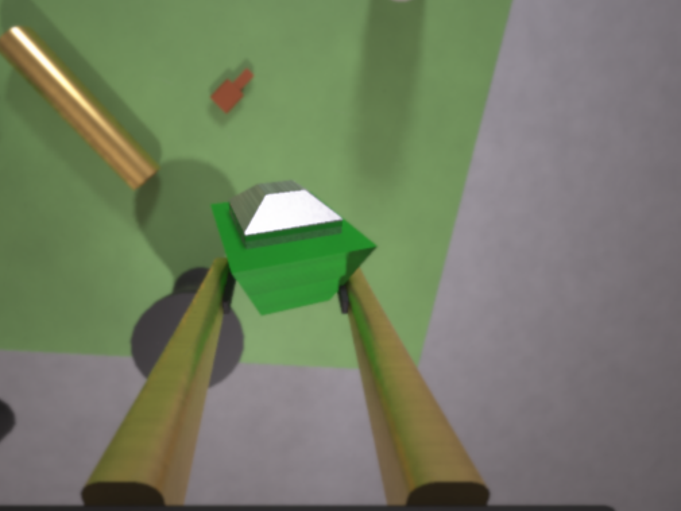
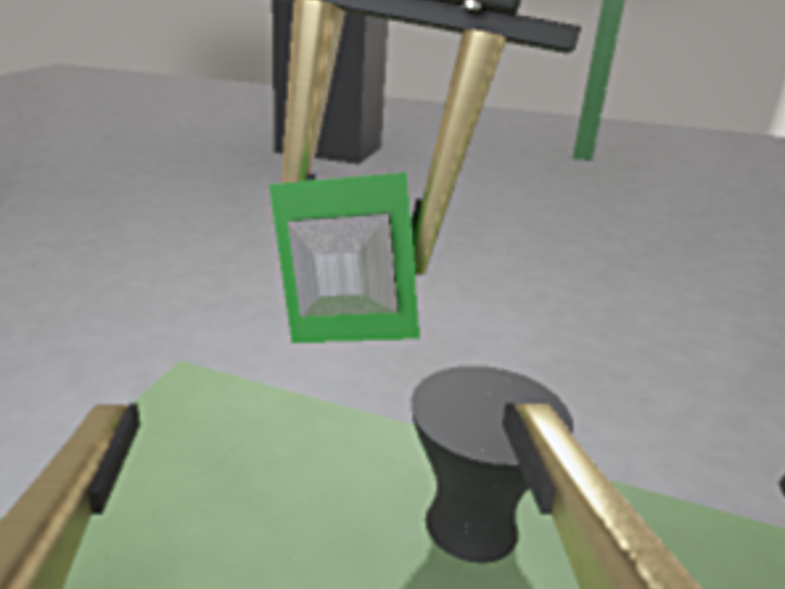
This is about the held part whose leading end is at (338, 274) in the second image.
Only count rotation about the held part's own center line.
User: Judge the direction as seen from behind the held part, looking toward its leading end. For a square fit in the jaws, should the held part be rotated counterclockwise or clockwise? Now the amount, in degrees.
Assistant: counterclockwise, 17.7°

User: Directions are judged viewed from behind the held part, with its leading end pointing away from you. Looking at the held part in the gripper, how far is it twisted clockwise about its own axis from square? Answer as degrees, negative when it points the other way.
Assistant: 17.7

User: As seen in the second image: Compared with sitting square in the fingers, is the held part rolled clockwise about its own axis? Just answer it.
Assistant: no
